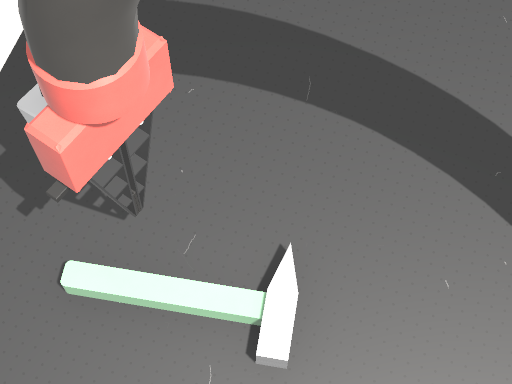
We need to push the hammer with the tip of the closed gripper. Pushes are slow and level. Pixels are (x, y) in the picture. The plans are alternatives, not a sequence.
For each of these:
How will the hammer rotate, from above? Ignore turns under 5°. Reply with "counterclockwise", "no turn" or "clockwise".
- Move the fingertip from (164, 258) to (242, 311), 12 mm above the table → counterclockwise
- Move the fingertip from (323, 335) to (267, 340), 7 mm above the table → clockwise
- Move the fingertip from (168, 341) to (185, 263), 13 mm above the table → clockwise
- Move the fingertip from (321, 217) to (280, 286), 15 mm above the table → counterclockwise
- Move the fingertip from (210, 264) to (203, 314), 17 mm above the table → counterclockwise
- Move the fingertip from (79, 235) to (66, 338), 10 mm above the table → counterclockwise
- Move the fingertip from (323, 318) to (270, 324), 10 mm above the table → clockwise
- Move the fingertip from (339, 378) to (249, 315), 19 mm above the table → clockwise
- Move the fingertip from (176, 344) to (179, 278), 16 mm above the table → clockwise
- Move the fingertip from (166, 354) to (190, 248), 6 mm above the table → clockwise
